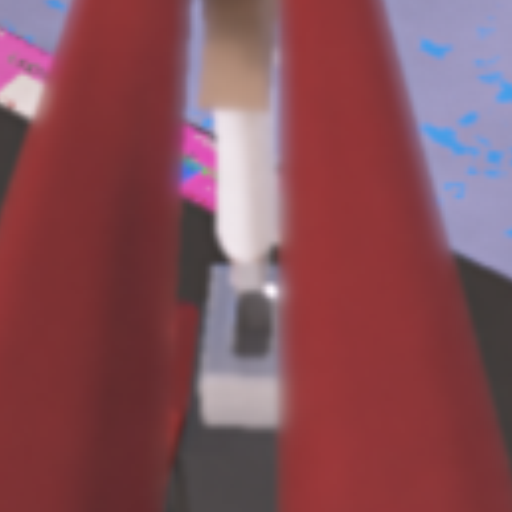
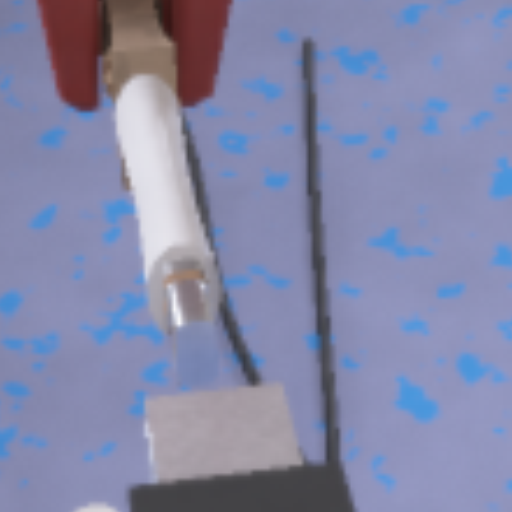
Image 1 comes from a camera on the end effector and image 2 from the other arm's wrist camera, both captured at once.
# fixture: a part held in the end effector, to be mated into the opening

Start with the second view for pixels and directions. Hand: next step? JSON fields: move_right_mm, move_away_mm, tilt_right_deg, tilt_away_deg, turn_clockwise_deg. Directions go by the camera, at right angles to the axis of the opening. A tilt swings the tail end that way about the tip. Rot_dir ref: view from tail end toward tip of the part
{"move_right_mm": -0.1, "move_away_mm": 0.0, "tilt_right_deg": 0, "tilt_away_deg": 0, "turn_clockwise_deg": 0}
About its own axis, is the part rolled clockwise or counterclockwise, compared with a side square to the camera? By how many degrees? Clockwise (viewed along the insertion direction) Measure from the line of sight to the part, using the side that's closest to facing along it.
6° counterclockwise
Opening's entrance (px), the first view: (253, 321)
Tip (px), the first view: (251, 260)
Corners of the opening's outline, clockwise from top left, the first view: (236, 287), (276, 289), (271, 356), (229, 354)
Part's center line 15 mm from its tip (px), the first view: (245, 134)
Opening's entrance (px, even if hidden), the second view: (216, 454)
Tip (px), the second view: (196, 353)
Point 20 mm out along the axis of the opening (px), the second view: (170, 235)
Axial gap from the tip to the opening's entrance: 8.4 mm
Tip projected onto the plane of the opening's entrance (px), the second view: (217, 453)
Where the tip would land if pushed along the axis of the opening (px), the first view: (254, 322)
